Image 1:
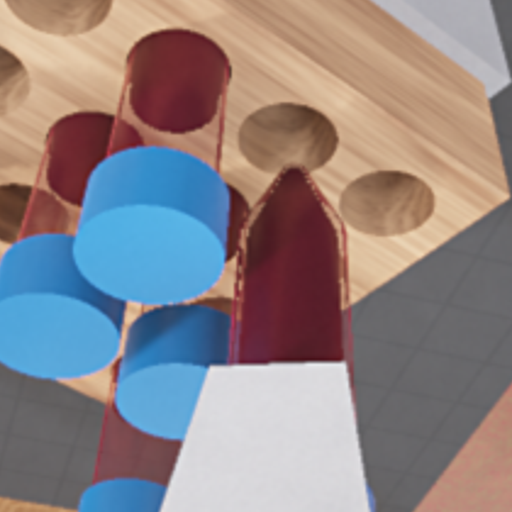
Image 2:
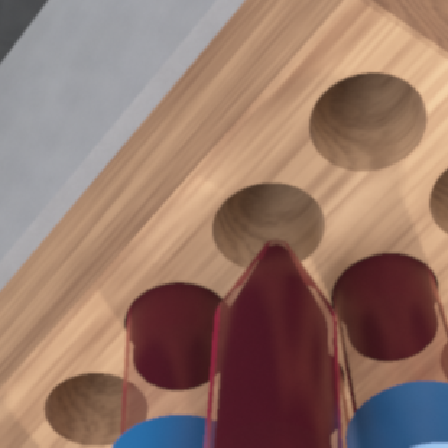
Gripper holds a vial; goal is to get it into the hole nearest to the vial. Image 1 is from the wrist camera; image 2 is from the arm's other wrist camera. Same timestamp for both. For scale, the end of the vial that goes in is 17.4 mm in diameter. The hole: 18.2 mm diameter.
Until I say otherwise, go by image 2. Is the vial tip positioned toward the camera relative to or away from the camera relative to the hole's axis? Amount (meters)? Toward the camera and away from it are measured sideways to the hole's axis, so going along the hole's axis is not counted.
toward, 0.0012 m
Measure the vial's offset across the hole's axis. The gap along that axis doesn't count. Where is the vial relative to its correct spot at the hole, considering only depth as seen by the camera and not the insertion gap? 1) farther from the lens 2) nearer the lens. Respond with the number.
2
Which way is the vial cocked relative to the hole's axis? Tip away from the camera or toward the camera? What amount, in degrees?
0°
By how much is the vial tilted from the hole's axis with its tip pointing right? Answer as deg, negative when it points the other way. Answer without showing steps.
5
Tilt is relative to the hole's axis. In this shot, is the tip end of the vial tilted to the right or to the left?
It's tilted to the right.
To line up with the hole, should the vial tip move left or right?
left
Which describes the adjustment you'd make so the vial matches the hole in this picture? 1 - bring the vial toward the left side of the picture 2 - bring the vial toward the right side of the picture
1
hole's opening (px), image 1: [287, 140]
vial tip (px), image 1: [294, 172]
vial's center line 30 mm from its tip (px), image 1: [291, 308]
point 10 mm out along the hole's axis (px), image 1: [287, 182]
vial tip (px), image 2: [276, 250]
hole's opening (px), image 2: [268, 228]
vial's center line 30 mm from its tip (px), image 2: [273, 404]
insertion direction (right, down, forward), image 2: [-0.05, -0.48, 0.88]
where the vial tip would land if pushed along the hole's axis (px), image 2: [273, 221]
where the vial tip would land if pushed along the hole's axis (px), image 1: [294, 143]
